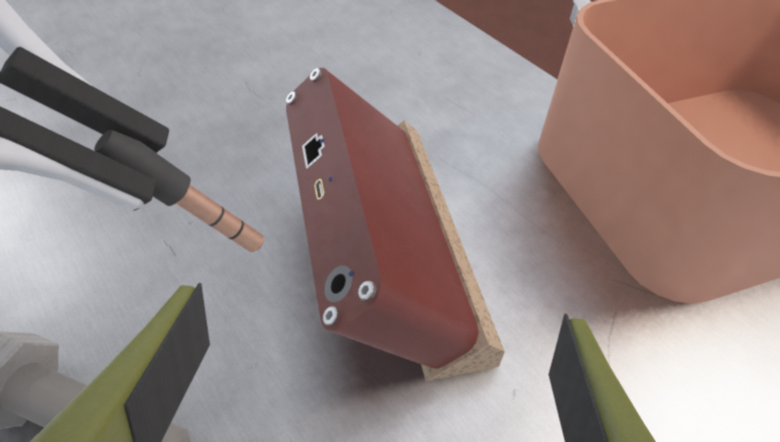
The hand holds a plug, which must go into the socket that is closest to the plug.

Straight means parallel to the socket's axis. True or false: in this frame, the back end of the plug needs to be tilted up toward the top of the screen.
False

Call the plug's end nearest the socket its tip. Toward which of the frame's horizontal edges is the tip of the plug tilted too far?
Toward the bottom edge

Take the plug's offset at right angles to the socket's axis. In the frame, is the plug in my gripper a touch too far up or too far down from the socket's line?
up

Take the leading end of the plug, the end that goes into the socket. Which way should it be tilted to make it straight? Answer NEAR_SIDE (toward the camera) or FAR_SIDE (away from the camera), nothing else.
NEAR_SIDE

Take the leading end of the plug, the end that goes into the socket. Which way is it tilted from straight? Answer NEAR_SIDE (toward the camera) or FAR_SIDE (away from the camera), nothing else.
FAR_SIDE

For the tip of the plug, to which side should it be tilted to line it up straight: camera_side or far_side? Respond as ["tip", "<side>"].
["tip", "camera_side"]

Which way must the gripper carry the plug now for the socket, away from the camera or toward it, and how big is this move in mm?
Toward the camera, 6 mm.
